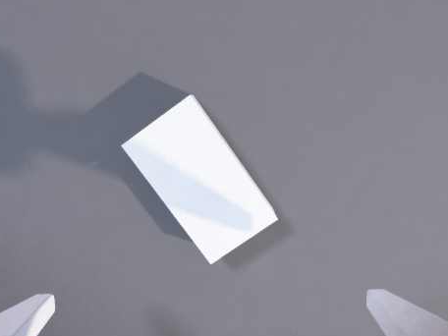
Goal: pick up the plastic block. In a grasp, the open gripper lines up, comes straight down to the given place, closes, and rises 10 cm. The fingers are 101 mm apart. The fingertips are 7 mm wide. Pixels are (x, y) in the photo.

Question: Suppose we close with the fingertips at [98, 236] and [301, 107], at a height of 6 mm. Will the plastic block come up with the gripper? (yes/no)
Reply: yes
